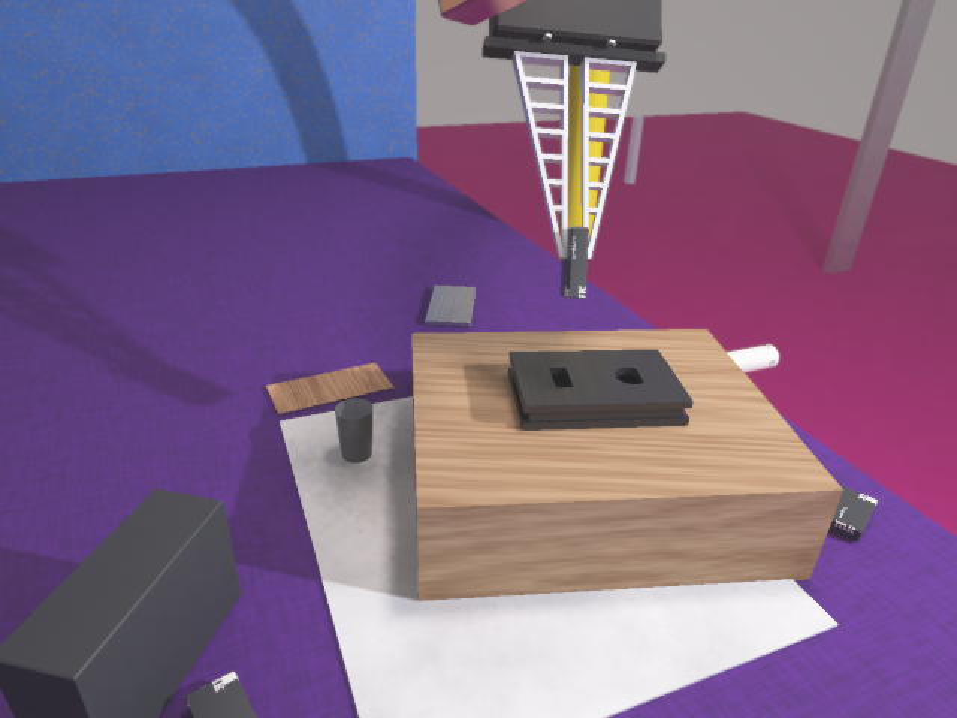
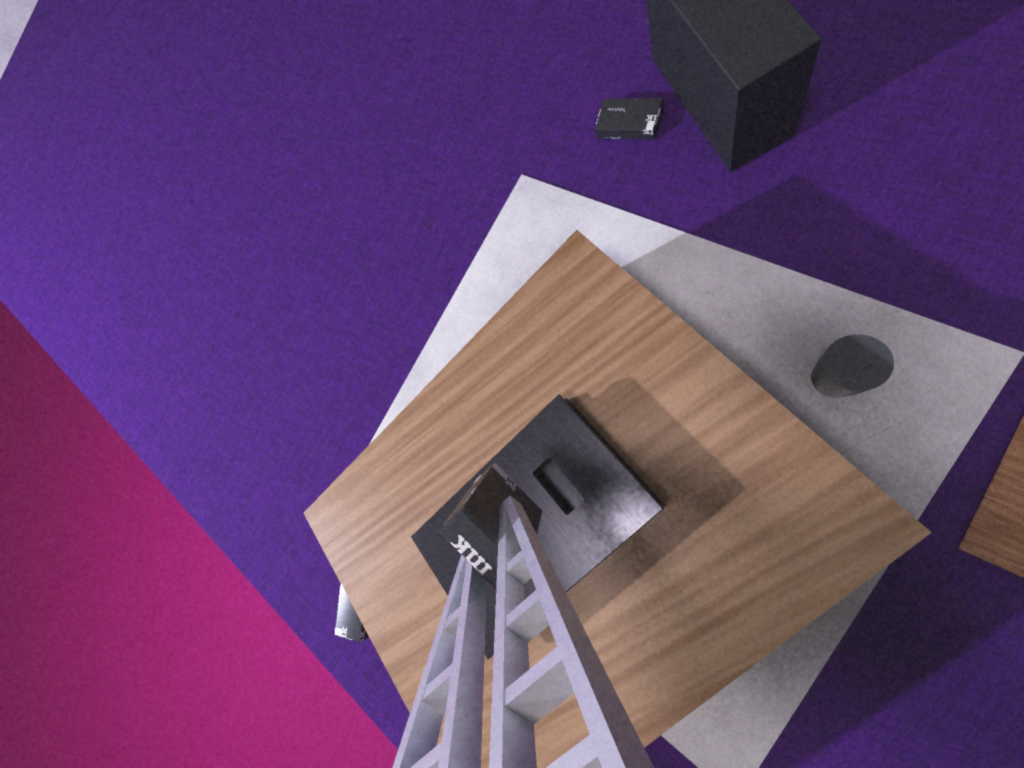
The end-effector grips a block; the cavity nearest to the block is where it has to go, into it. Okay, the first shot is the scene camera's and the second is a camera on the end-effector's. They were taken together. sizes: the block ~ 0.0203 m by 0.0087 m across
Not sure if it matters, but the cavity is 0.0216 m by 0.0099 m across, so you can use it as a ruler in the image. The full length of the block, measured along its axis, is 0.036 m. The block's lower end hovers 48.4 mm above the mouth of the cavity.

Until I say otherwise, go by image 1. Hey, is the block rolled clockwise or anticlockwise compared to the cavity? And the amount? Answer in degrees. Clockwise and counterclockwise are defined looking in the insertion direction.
0°
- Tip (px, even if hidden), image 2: (509,495)

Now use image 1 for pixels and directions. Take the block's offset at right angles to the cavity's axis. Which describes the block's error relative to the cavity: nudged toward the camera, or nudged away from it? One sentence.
It's nudged away from the camera.

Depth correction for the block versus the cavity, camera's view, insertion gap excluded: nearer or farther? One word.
nearer
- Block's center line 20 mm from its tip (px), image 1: (574,258)

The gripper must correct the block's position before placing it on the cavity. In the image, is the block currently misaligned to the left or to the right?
To the right

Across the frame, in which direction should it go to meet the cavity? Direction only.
left
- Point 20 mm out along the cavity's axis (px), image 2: (541,487)
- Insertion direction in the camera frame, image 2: [0.39, 0.17, 0.91]
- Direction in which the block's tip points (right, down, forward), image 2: [0.17, -0.12, 0.98]
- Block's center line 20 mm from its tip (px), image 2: (496,523)

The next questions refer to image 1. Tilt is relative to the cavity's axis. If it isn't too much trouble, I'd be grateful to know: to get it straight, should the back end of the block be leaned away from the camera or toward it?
Toward
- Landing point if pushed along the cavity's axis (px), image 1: (563,377)
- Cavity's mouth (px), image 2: (557,485)

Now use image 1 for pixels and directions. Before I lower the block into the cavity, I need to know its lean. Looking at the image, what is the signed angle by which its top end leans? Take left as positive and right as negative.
3°
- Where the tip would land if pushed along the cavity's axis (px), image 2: (555,488)
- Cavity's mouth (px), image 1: (561,377)
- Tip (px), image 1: (572,297)
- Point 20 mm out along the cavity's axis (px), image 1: (564,345)
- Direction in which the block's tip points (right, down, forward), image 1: [-0.04, 0.99, 0.14]

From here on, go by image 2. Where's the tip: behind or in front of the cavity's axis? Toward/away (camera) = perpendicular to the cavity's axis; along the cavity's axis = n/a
Behind
